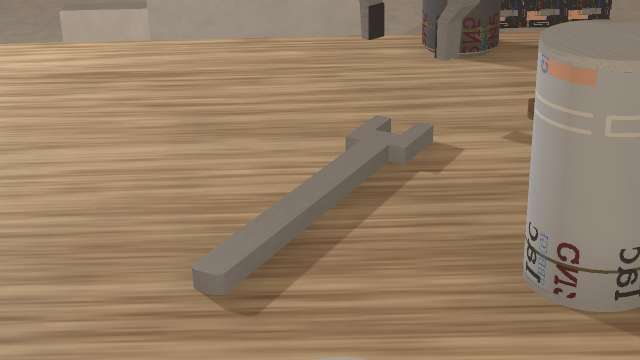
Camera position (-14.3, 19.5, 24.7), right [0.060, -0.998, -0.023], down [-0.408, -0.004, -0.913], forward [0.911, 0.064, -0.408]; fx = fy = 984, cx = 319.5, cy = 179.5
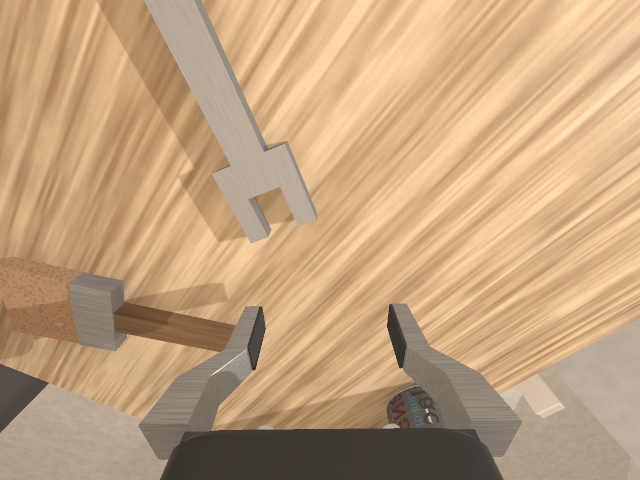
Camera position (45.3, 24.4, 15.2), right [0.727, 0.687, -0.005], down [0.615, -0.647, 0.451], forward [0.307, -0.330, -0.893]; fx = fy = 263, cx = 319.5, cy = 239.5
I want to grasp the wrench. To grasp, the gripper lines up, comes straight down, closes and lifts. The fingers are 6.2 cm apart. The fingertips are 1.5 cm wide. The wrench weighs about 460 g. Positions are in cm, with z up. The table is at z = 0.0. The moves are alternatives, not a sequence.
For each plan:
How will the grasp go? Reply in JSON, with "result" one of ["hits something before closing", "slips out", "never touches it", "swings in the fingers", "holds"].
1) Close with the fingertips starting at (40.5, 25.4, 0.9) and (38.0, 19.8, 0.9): {"result": "holds"}
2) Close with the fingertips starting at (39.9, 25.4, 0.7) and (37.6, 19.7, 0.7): {"result": "holds"}
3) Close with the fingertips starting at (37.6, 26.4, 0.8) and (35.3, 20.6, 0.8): {"result": "holds"}
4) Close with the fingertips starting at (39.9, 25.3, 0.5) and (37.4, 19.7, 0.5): {"result": "holds"}
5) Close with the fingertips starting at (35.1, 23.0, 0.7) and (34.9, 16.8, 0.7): {"result": "hits something before closing"}
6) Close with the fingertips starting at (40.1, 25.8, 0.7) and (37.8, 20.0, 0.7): {"result": "holds"}
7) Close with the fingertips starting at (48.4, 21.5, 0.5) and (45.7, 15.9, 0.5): {"result": "swings in the fingers"}
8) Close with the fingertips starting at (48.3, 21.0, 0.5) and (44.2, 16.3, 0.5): {"result": "swings in the fingers"}
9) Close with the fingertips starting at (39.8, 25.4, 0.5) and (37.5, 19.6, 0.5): {"result": "holds"}
